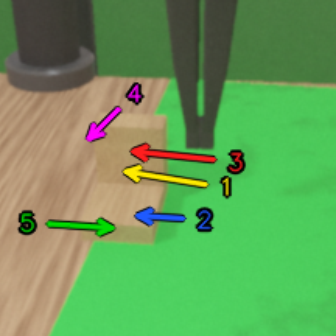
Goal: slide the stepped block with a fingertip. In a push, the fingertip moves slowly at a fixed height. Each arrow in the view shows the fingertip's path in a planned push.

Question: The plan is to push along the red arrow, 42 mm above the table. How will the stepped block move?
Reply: It slides along with almost no turn.
